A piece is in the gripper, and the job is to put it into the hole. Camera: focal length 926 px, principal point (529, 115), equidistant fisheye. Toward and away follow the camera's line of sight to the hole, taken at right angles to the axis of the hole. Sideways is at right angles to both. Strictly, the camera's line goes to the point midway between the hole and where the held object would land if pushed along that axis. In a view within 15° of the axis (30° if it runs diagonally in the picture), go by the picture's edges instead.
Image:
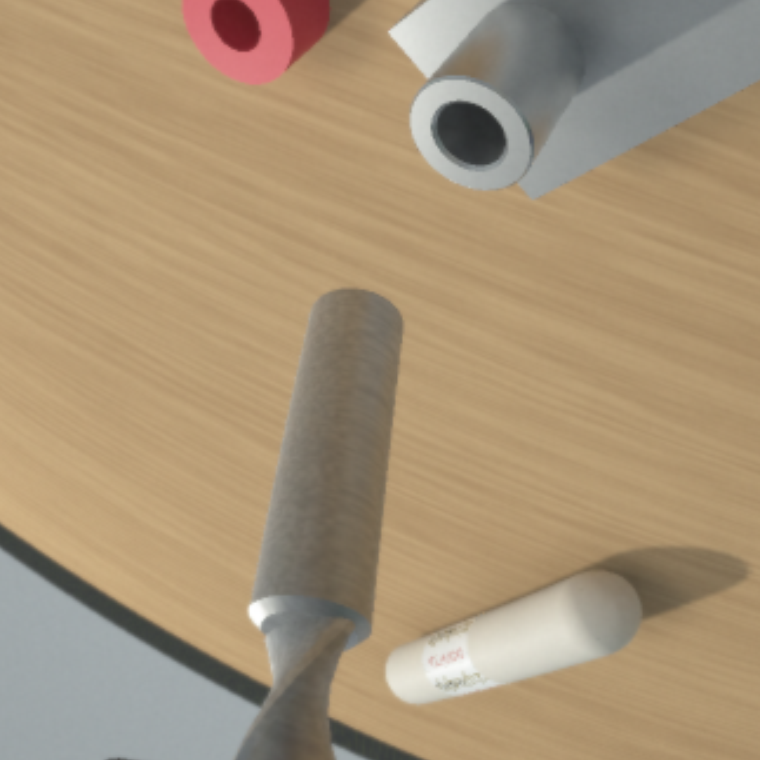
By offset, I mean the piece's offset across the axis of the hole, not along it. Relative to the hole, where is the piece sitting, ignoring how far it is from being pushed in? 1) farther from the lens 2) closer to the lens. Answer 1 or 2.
2

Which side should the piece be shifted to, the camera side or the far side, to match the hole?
The far side, 2 mm.

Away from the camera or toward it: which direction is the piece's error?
Toward the camera.

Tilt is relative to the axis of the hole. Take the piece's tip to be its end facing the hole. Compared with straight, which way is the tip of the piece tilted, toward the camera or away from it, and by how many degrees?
Away from the camera, 11°

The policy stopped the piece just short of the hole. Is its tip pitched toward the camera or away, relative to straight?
Its tip is pitched away from the camera.

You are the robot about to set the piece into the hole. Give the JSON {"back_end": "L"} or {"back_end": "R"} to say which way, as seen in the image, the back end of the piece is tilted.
{"back_end": "R"}

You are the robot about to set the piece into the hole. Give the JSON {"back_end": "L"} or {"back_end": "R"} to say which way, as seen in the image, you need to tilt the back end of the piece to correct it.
{"back_end": "L"}

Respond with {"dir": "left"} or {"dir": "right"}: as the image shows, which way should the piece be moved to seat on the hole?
{"dir": "left"}

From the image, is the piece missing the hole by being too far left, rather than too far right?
No

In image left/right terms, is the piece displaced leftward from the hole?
No
